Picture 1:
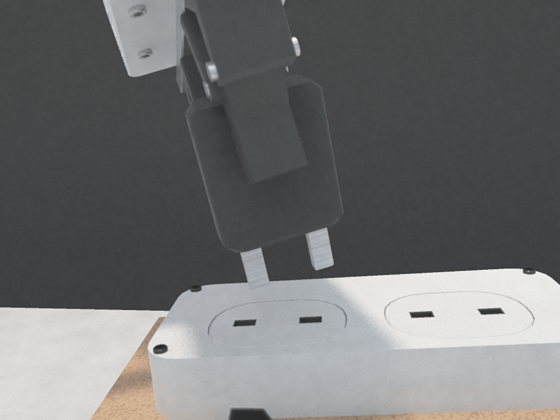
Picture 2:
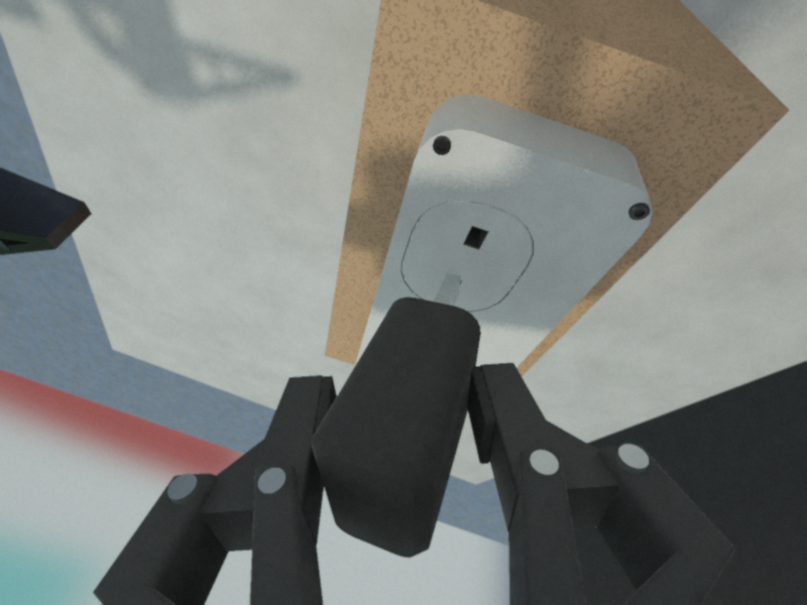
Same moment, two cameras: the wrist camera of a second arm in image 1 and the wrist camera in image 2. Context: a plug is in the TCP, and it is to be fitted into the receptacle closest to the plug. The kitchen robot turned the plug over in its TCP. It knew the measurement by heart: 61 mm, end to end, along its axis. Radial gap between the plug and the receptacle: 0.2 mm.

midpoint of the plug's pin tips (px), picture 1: (291, 275)
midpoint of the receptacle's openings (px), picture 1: (277, 321)
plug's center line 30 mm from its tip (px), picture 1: (272, 191)
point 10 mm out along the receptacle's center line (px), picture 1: (275, 293)
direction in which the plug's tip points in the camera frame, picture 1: [0.20, 0.90, 0.38]
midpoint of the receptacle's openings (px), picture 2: (462, 263)
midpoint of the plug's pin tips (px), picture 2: (451, 311)
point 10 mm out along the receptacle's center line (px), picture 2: (459, 286)
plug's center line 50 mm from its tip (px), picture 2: (390, 459)
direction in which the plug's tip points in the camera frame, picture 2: [0.35, -0.60, 0.72]
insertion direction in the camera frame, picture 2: [0.21, -0.74, 0.64]
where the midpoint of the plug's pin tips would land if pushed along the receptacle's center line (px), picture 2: (457, 276)
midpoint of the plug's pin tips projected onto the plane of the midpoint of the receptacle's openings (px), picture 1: (295, 320)

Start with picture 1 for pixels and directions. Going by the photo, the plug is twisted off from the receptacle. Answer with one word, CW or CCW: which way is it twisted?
CCW

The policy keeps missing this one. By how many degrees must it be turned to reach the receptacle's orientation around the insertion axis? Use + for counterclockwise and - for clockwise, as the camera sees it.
-17°

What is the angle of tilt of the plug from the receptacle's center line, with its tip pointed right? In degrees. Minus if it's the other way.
7

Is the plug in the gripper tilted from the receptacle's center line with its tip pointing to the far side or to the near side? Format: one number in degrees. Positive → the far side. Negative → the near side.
10

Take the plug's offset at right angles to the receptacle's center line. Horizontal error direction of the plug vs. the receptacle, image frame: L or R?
R

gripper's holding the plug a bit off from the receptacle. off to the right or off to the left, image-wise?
to the right

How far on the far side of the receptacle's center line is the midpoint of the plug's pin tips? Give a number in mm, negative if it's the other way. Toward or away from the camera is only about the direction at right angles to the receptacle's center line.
-0.3

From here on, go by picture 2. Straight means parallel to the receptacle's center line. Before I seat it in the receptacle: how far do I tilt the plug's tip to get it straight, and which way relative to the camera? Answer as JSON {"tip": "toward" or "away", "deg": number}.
{"tip": "toward", "deg": 9}

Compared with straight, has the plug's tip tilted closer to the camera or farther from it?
Farther from the camera.
